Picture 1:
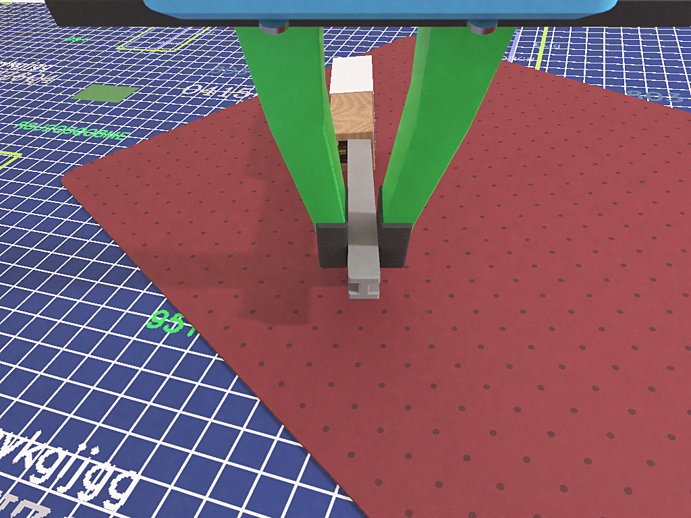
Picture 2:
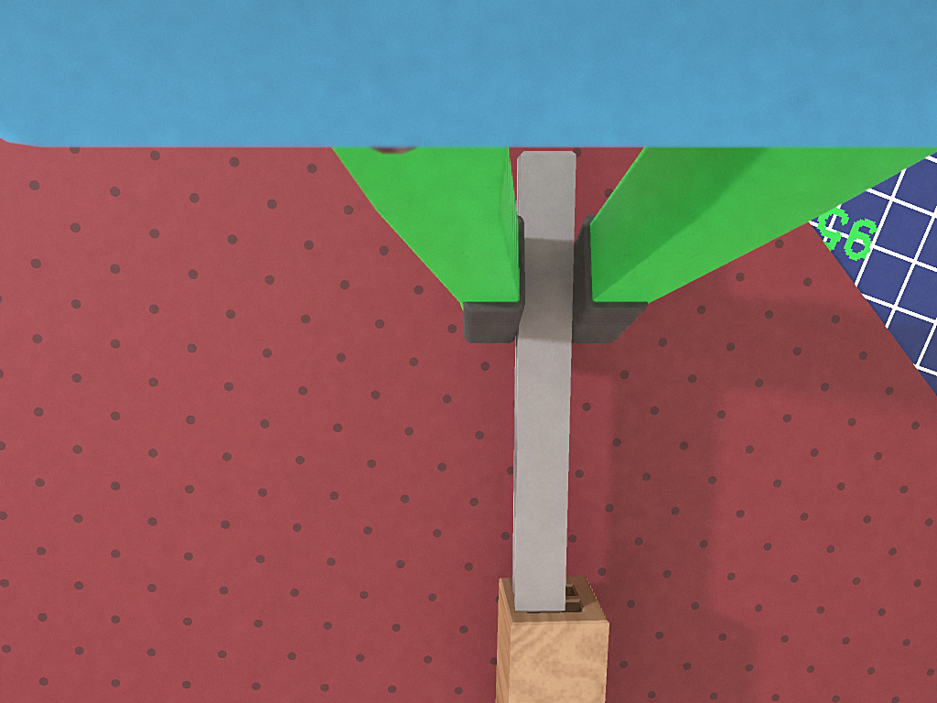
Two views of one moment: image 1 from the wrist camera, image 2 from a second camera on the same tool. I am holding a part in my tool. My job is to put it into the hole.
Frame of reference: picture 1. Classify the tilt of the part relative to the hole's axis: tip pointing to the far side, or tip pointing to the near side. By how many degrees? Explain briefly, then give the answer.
Tip at (358, 148)
50 mm back along its center line: (361, 223)
If it were straight, that would be at (358, 223)
The difference has a component of 0.5 px to the near side
At about 2.44 px/mm, that's 0.5 / 2.44 = 0.2 mm
Its tail end leans asin(0.2 / 50) = 0° that way
Final answer: 0°
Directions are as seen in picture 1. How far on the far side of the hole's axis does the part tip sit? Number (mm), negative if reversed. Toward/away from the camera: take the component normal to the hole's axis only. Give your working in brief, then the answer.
Picture 1: tip at (358, 148), hole at (352, 152)
Picture 2: tip at (537, 601), hole at (551, 597)
Let g be the gap along the axis, d the offset away from picture 1's camera, and s the offset to the right in picture 1
s ≈ 2.7 mm
In picture 1 it looks -1.5 mm out along the axis: 0.49 g + 0.87 d - 0.01 s = -1.5
In picture 2 it looks -0.8 mm out along the axis: 0.89 g + 0.46 d - 0.06 s = -0.8
Solving: g = 0.2 mm, d = -1.8 mm
Final answer: -1.8
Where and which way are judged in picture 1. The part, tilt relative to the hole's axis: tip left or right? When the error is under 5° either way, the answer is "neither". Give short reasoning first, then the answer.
Tip at (358, 148)
50 mm back along its center line: (361, 223)
If it were straight, that would be at (358, 223)
The difference has a component of 2.9 px right
At about 3.03 px/mm, that's 2.9 / 3.03 = 1.0 mm
Its tail end leans asin(1.0 / 50) = 1° that way, so its tip points left
Final answer: neither
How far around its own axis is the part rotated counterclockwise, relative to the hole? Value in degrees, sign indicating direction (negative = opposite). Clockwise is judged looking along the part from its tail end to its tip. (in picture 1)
-5
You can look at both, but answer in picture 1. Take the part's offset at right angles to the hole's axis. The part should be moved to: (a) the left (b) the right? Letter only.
a
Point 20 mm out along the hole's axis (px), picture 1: (351, 179)
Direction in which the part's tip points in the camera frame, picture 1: [0.00, -0.64, 0.77]
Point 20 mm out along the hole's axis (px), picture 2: (555, 498)
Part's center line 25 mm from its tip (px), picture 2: (540, 474)
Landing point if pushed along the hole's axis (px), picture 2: (537, 602)
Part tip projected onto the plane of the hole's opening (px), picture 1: (358, 148)
